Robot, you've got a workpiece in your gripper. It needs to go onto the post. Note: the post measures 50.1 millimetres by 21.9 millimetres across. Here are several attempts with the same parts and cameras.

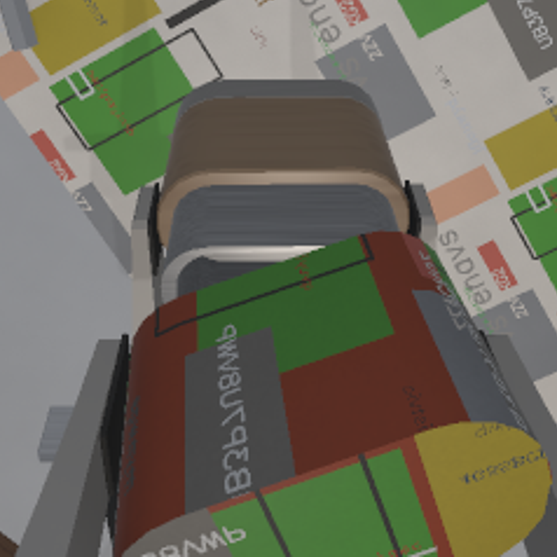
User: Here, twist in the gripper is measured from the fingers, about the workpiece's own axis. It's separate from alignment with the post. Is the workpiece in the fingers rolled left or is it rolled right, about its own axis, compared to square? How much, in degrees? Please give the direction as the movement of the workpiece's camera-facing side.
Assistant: left, 17°
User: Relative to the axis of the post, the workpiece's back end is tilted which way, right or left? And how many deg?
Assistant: right, 6°
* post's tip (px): (287, 290)
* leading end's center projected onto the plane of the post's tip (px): (286, 256)
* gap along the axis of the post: 15.5 mm

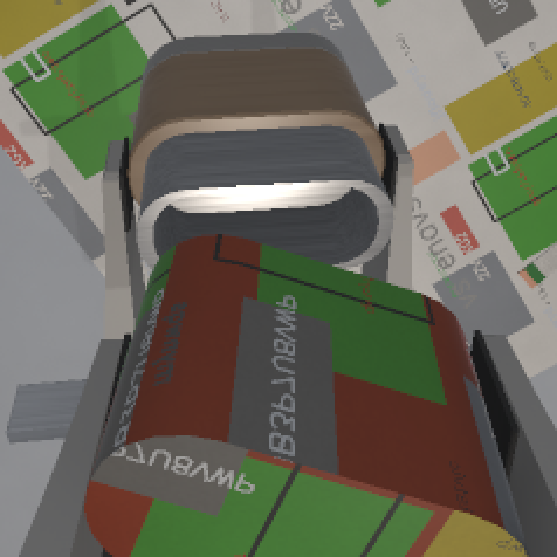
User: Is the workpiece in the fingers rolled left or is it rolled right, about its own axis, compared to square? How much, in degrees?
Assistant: right, 19°
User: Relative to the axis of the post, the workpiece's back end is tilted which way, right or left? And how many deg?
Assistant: left, 8°
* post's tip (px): (267, 231)
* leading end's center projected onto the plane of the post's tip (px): (290, 247)
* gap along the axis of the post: 18.0 mm

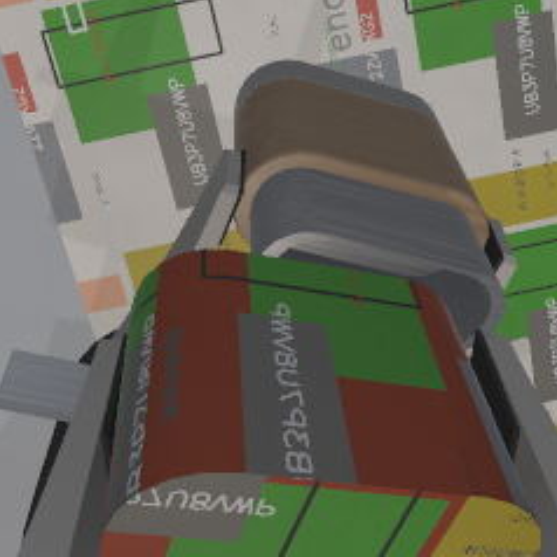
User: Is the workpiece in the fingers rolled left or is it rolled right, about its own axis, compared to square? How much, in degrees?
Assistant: right, 17°
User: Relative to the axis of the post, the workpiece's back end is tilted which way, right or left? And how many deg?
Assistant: right, 3°
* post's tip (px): (380, 296)
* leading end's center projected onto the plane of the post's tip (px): (290, 275)
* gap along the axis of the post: 10.4 mm

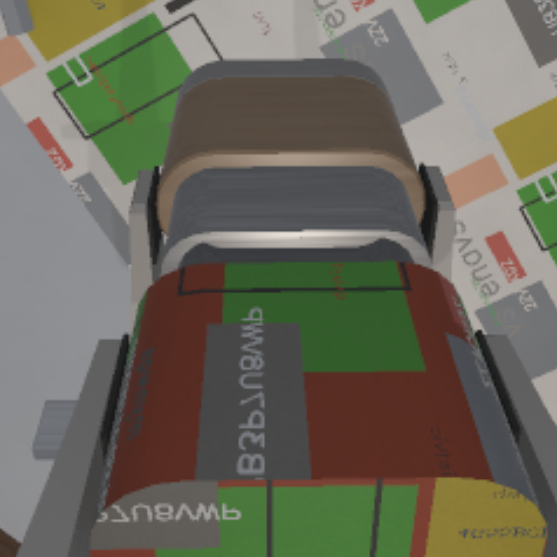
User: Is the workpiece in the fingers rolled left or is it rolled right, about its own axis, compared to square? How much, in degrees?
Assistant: 0°
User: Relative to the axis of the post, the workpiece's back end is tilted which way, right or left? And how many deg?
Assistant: 0°
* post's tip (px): (296, 278)
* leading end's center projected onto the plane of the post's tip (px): (296, 278)
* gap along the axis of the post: 9.8 mm

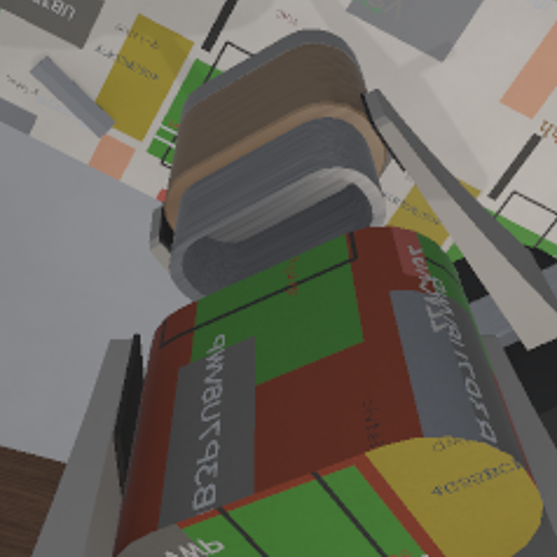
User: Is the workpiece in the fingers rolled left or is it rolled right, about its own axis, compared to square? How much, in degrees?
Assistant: left, 30°
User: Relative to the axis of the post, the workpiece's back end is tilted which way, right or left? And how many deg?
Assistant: left, 1°
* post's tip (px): (275, 241)
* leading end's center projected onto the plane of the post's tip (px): (292, 216)
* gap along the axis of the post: 26.5 mm

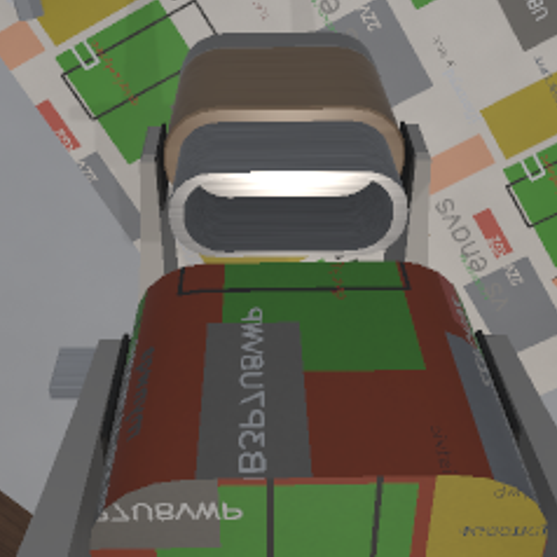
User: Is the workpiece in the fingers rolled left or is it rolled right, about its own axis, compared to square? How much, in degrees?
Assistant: 0°
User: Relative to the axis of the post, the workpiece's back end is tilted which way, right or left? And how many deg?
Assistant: 0°
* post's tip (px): (288, 215)
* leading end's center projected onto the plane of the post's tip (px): (291, 216)
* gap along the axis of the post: 26.5 mm

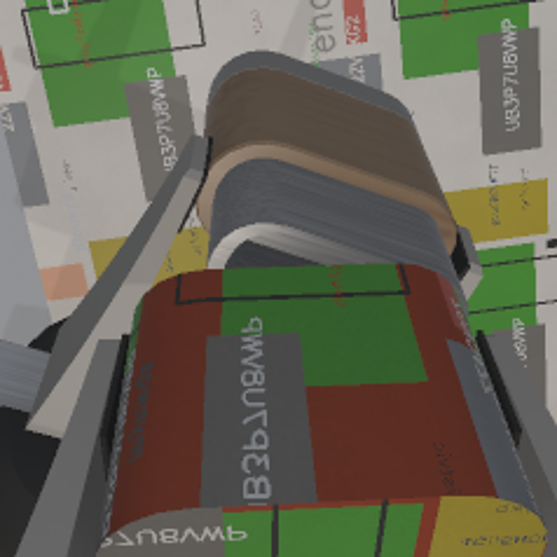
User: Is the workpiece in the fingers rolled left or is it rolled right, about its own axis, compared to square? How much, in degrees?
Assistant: 0°
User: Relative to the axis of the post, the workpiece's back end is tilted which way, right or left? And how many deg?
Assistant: right, 1°
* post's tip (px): (339, 295)
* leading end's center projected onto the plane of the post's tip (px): (294, 286)
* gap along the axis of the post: 7.7 mm

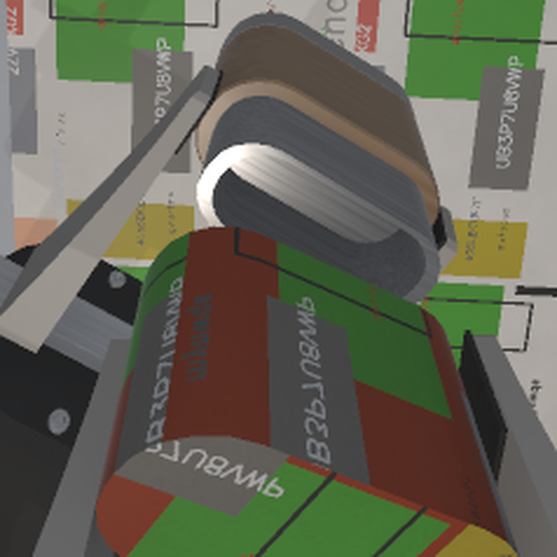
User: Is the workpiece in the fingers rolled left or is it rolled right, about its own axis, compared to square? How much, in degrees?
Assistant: right, 30°
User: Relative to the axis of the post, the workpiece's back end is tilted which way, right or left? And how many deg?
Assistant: right, 4°
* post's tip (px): (319, 232)
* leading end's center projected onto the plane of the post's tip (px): (299, 260)
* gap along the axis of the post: 15.2 mm
